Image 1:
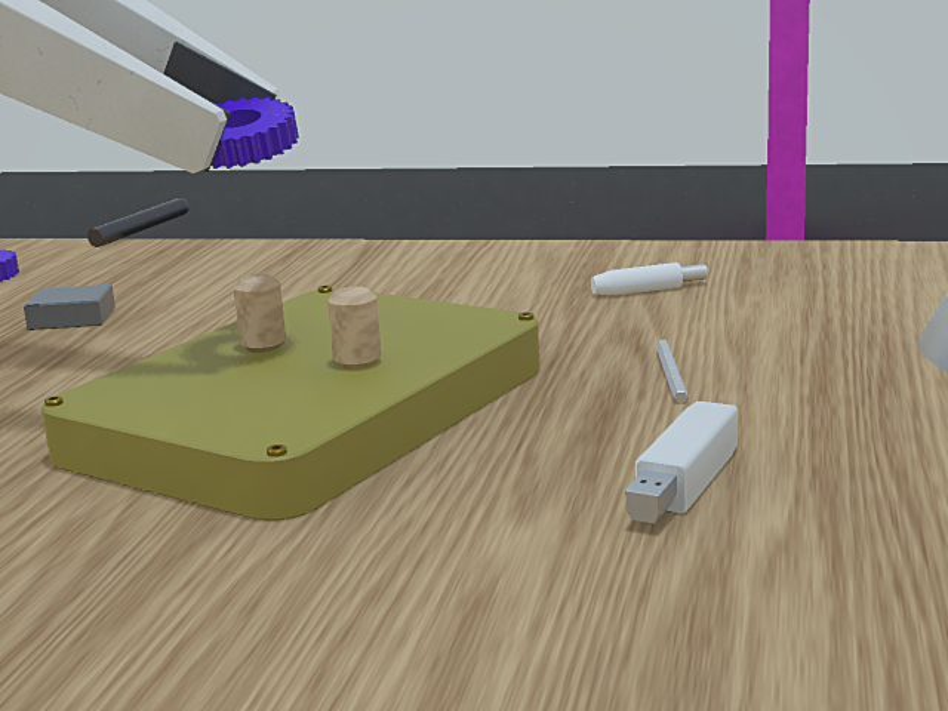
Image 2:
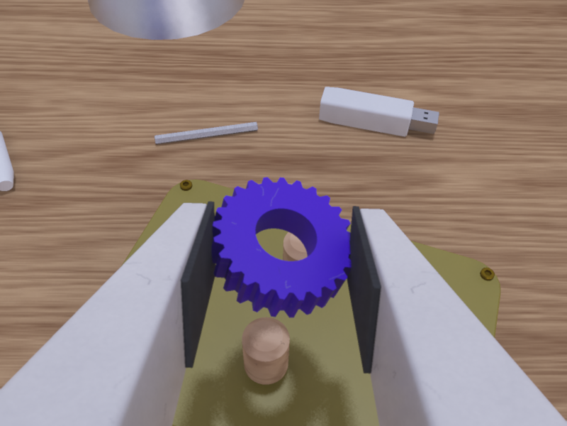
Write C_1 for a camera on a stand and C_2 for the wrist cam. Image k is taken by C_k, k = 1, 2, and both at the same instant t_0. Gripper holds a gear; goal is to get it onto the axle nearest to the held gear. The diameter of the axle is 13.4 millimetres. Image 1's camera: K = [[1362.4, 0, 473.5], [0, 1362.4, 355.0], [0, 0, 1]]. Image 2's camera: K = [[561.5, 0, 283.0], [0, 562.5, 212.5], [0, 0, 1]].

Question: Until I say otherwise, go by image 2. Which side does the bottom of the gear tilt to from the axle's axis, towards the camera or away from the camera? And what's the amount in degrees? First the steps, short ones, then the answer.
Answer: Bottom at (278, 253)
10 mm back along its center line: (289, 228)
If it were straight, that would be at (278, 227)
The difference has a component of 0.4 px towards the camera
At about 3.84 px/mm, that's 0.4 / 3.84 = 0.1 mm
Its top leans asin(0.1 / 10) = 1° that way, so its bottom points away from the camera
So: 1° away

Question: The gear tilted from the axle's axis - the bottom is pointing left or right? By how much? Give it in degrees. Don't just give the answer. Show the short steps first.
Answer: Bottom at (278, 253)
10 mm back along its center line: (289, 228)
If it were straight, that would be at (278, 227)
The difference has a component of 10.3 px right
At about 4.75 px/mm, that's 10.3 / 4.75 = 2.2 mm
Its top leans asin(2.2 / 10) = 13° that way, so its bottom points left
So: 13° left

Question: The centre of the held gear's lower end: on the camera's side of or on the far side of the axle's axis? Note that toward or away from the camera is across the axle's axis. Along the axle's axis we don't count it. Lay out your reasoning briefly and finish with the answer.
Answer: Image 2: bottom at (278, 253), axle at (265, 335)
Image 1: bottom at (242, 145), axle at (256, 278)
Let g be the gap along the axis, d the offset away from image 2's camera, and s the offset to the right in image 2
s ≈ 2.9 mm
In image 2 it looks 17.9 mm out along the axis: 0.43 g + 0.9 d - 0.02 s = 17.9
In image 1 it looks 36.6 mm out along the axis: 0.97 g - 0.1 d - 0.23 s = 36.6
Solving: g = 38.6 mm, d = 1.5 mm
So: Far side

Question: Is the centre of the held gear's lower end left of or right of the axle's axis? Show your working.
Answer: Bottom at (278, 253), axle at (265, 335)
Gap along the axis ≈ 38.7 mm
Pushed straight on, it lands at (276, 330)
Its miss has a component of 10.6 px right
Scale that way ≈ 3.6 px/mm
Offset = 10.6 / 3.6 = 2.9 mm
So: Right
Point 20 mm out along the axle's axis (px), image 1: (248, 209)
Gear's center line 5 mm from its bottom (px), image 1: (238, 128)
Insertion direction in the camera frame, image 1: [0.05, 0.95, 0.32]
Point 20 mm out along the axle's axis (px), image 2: (265, 300)
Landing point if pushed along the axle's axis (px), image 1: (256, 281)
